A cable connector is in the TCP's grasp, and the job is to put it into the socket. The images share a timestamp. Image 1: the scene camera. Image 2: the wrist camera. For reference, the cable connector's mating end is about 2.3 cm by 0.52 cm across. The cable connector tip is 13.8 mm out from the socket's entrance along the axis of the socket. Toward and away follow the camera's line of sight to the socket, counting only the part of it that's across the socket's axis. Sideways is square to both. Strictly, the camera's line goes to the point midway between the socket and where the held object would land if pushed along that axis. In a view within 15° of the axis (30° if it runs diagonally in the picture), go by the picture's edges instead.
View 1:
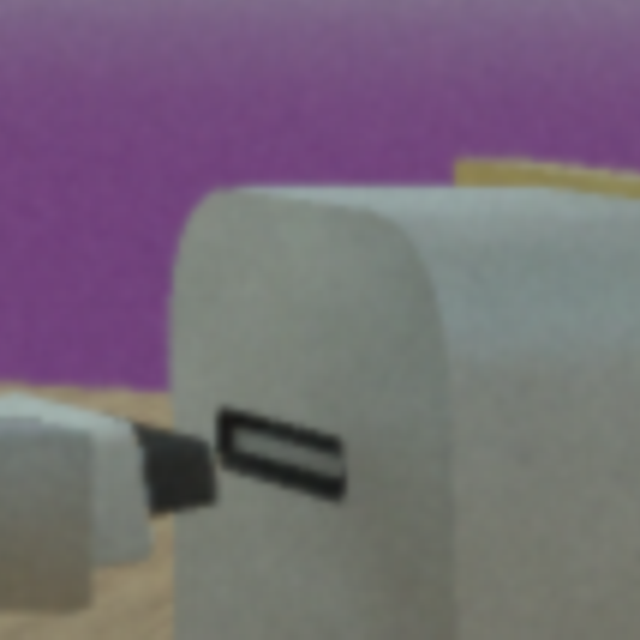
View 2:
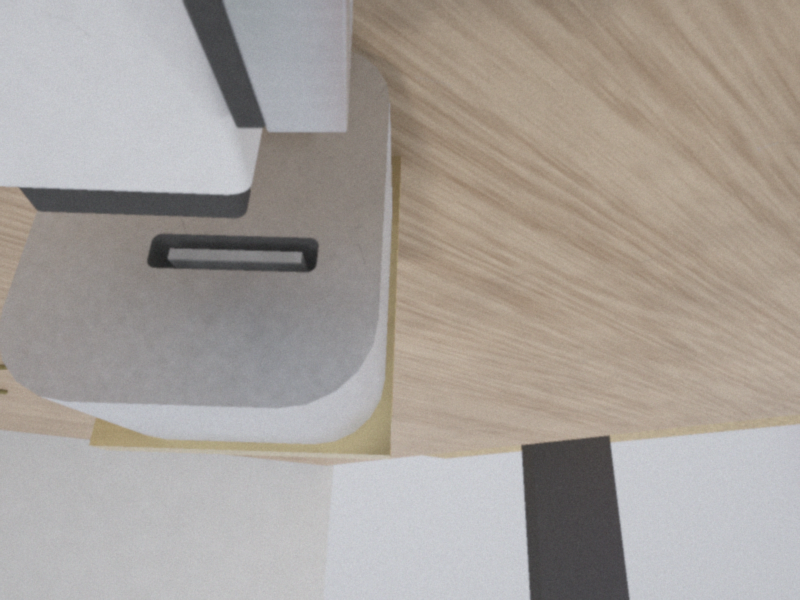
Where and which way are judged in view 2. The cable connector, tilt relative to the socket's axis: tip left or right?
left
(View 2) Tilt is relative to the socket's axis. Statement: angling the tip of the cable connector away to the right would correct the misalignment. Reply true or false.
true
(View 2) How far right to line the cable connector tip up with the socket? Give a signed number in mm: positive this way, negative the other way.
+5.0
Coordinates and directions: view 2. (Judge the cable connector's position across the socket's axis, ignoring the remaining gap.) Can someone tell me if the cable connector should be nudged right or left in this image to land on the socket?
It should be nudged right.
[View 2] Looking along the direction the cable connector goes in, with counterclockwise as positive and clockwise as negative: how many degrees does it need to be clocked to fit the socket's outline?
-2°
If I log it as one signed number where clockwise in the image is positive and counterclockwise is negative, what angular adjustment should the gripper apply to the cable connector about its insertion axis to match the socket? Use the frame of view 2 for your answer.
2°
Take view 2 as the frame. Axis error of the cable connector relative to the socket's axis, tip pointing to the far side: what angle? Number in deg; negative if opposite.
-5
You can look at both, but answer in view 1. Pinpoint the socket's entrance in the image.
(278,453)
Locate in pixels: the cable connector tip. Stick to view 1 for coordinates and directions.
(160,457)
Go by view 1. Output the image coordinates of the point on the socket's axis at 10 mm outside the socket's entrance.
(172,457)
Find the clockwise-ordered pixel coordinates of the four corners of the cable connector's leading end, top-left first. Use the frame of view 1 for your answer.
(103,411), (211,439), (222,506), (113,474)
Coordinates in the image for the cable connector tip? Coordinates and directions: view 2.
(145,199)
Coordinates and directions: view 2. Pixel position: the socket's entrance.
(233,252)
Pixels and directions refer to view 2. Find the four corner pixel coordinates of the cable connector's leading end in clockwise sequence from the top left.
(48,178), (252,185), (246,220), (31,213)
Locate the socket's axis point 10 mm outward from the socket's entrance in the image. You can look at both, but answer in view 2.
(209,212)
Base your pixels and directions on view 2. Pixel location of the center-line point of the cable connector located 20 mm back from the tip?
(58,28)
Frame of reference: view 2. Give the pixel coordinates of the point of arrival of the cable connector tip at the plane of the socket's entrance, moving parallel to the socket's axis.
(190,256)
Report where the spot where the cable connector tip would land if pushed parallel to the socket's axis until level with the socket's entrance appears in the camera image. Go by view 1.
(311,452)
